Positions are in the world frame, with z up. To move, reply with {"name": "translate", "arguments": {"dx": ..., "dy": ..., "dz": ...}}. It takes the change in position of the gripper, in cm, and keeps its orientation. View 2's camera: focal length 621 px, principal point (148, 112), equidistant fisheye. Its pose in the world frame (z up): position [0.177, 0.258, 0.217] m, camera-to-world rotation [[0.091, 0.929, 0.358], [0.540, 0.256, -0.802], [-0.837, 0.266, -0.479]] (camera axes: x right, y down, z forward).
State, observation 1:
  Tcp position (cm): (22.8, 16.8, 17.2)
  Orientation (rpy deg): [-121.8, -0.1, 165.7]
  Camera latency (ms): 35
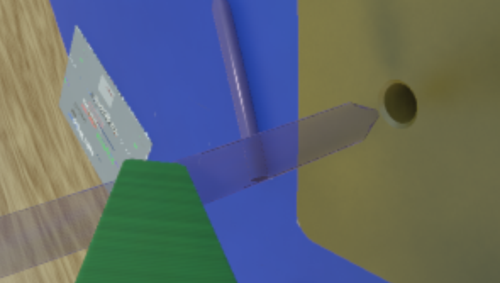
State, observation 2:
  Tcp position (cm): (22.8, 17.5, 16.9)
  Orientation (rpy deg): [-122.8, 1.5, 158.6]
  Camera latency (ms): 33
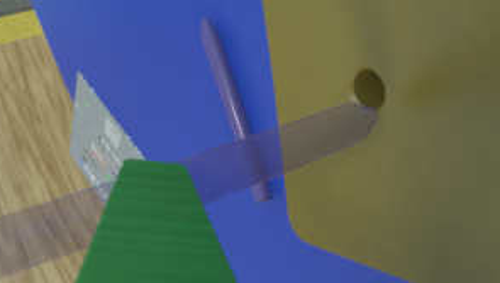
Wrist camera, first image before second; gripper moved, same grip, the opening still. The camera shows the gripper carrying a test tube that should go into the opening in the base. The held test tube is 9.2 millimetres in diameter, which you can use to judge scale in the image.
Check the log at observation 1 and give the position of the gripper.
(22.8, 16.8, 17.2)

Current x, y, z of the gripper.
(22.8, 17.5, 16.9)

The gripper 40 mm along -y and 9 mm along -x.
{"name": "translate", "arguments": {"dx": -0.9, "dy": -4.0, "dz": 0.0}}
